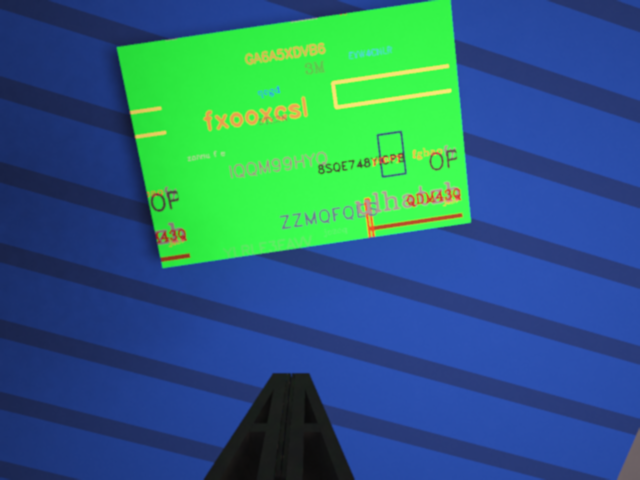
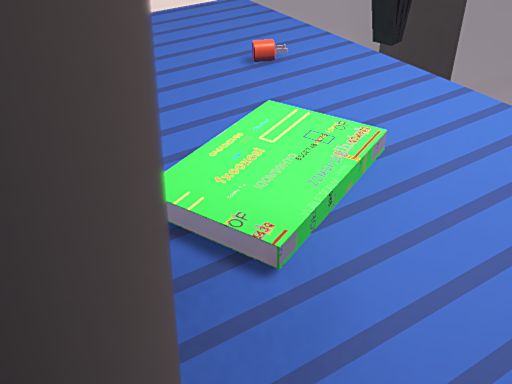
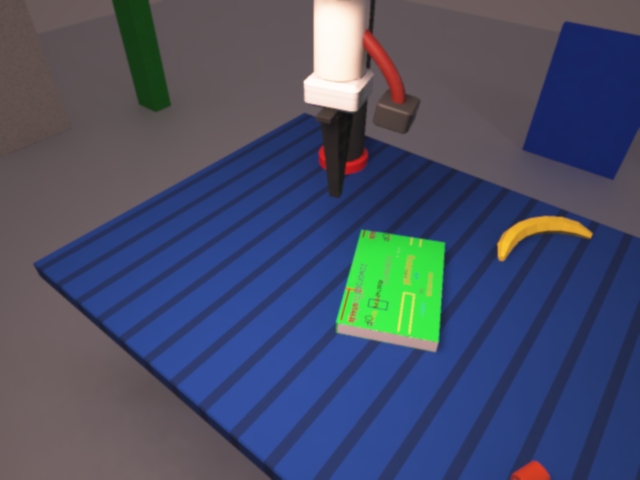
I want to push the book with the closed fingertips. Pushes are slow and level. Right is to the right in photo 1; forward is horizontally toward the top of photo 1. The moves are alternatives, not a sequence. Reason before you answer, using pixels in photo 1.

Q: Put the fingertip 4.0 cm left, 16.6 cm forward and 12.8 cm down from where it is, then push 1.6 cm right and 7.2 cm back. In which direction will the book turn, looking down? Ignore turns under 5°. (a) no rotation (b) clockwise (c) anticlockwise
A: Center of mass: (301, 140)
Path: (228, 2) to (260, 132)
Looking along the push, its line passes 2.3 cm right of the center of mass.
Pushing on the right turns it counterclockwise.
Answer: c

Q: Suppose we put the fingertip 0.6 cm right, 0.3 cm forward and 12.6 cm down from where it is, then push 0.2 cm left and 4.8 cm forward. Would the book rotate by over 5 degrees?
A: Center of mass: (301, 140)
Path: (310, 281) to (306, 203)
Looking along the push, its line passes 0.1 cm right of the center of mass.
That leaves almost no lever to turn it.
Answer: No
